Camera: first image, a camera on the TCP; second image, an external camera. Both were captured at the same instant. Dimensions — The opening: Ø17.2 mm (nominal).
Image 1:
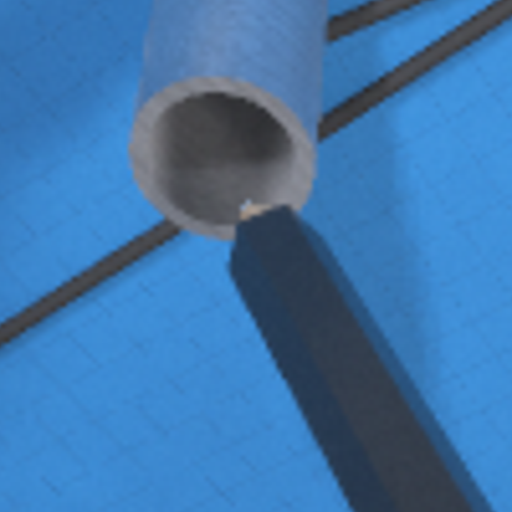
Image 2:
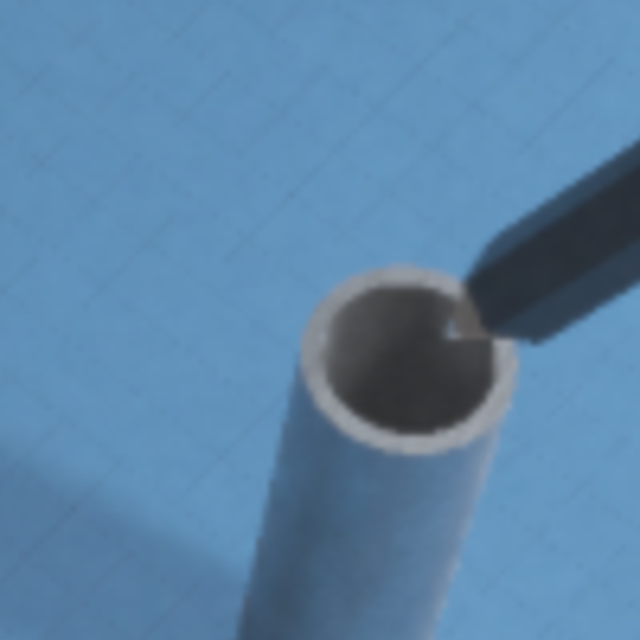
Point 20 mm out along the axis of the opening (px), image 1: (208, 270)

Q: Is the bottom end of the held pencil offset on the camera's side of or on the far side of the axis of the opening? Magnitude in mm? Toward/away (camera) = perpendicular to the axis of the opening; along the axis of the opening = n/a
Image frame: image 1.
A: Camera's side, 2 mm

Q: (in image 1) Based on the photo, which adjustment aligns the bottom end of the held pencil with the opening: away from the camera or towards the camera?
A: Away
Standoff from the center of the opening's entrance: 11 mm
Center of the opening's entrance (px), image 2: (409, 358)
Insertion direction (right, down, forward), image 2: [-0.03, 0.44, 0.90]
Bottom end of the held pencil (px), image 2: (450, 333)
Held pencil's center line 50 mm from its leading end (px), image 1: (361, 405)
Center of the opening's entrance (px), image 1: (222, 161)
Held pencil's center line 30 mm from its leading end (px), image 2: (604, 235)

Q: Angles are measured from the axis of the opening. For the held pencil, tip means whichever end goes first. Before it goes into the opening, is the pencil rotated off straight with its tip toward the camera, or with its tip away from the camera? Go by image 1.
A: It's rotated with its tip away from the camera.

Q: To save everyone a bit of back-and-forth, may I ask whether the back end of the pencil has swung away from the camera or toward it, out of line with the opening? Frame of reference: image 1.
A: Toward
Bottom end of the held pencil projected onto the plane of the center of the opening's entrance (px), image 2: (434, 388)
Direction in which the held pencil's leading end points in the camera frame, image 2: [-0.33, 0.22, 0.92]

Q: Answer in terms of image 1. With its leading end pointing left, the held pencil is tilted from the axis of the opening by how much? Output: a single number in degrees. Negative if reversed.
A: 14
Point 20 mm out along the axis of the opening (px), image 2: (438, 249)
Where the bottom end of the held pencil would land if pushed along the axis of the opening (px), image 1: (255, 151)
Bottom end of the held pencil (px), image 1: (249, 207)

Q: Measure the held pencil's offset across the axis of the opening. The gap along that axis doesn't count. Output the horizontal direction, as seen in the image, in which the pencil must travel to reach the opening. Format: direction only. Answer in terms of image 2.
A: left

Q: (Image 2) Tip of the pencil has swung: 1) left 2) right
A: 1

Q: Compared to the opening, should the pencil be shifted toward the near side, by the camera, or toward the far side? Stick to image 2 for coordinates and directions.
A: Toward the far side, 3 mm.

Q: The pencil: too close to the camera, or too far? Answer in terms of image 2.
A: Too close
